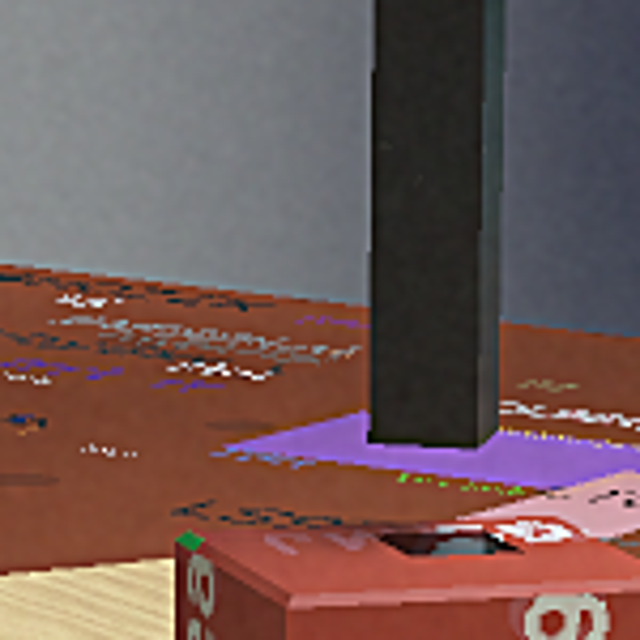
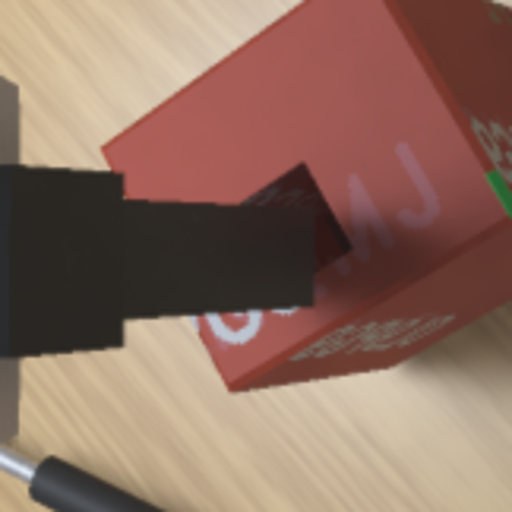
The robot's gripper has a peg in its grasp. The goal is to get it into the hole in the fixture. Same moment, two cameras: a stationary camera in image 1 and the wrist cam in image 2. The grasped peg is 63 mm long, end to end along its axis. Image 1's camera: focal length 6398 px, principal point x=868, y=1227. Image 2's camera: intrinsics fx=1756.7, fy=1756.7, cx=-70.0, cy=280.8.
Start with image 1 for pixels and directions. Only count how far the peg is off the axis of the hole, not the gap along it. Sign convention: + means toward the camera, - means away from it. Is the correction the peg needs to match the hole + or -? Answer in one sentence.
The correction is +.

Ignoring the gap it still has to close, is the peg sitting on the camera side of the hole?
No

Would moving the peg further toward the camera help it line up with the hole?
Yes

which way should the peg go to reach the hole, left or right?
right

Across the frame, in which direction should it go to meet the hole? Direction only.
right
